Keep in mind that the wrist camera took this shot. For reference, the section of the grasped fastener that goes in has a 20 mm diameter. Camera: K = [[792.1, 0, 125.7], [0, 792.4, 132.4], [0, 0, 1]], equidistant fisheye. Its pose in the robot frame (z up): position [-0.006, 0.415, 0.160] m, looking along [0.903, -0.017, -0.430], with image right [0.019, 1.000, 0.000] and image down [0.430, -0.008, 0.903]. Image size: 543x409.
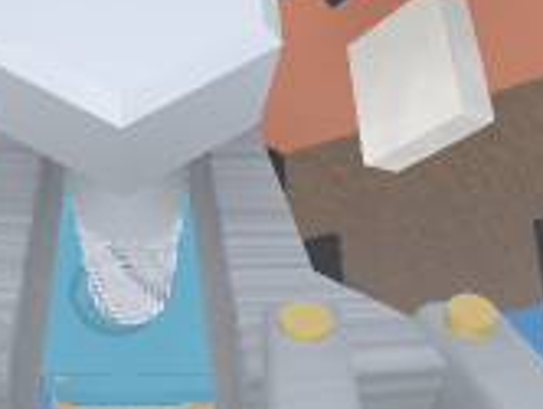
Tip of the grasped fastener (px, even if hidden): (130, 287)
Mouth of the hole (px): (116, 289)
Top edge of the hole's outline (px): (117, 250)
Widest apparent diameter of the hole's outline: 81 px
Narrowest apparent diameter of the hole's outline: 77 px
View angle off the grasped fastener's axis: 15 degrees
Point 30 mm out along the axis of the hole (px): (115, 257)
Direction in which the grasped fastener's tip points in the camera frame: [0.01, 0.44, 0.90]
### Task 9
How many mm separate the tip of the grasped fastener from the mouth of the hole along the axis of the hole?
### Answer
Can't tell exactly from nearly end-on: about 5 to 27 mm. A side view would help.
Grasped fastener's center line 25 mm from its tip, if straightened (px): (131, 258)
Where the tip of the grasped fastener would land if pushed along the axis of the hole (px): (130, 302)
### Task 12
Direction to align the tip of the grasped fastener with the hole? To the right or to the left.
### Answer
Left
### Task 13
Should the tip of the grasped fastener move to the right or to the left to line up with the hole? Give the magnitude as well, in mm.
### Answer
4 mm left
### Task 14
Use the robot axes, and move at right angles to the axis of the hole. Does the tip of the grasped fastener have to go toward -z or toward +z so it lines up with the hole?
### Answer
-z
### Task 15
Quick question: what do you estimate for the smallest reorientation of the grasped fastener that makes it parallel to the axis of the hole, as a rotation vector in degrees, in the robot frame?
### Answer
[0, 0, -1]
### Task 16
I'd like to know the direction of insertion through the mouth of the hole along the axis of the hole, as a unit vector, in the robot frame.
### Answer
[1.00, -0.02, 0.00]
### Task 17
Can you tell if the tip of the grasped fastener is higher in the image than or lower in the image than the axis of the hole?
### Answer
Lower
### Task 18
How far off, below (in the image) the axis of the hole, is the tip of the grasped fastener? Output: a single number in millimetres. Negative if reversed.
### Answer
+4
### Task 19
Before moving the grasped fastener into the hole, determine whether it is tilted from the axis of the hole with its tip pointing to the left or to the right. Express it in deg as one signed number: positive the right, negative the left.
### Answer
+1
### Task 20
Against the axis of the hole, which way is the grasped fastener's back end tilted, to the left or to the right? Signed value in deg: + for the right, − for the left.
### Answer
-1
